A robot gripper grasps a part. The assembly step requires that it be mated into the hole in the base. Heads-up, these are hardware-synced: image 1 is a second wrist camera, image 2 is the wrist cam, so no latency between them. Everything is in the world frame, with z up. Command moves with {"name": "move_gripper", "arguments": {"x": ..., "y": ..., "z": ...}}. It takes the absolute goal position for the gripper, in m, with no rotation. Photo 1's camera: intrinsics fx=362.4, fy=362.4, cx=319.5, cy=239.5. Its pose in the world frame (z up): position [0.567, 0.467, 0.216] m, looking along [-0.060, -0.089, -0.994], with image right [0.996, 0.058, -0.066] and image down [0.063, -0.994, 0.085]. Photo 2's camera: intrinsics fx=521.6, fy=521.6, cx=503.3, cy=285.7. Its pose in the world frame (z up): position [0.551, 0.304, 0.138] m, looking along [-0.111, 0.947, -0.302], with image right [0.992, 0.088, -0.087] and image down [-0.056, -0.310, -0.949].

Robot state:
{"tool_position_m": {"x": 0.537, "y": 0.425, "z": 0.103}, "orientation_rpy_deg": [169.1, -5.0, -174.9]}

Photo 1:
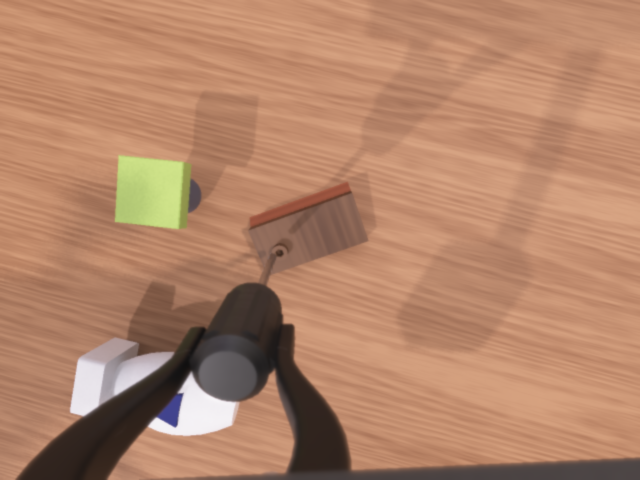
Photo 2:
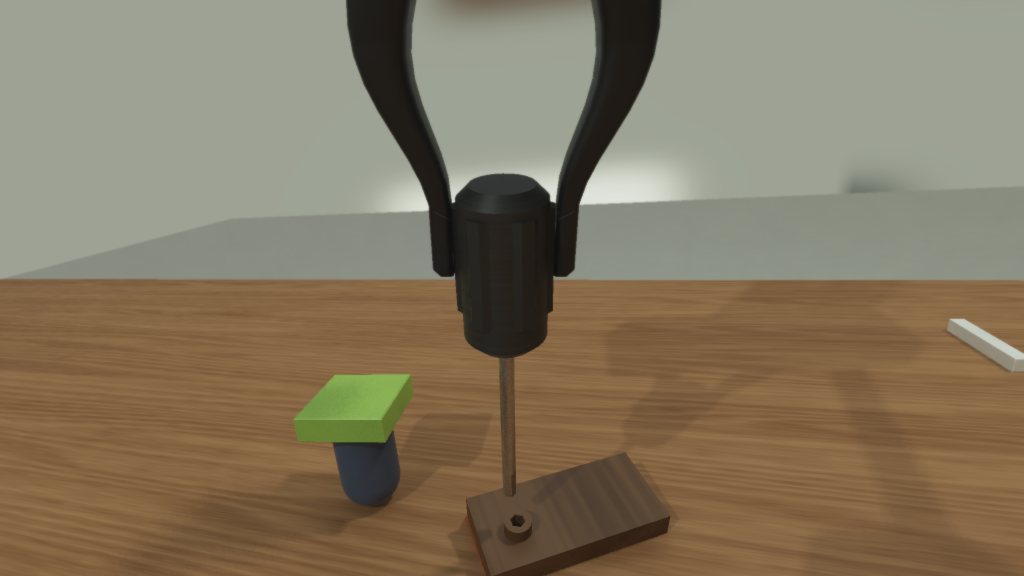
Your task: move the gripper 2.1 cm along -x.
{"name": "move_gripper", "arguments": {"x": 0.516, "y": 0.425, "z": 0.103}}
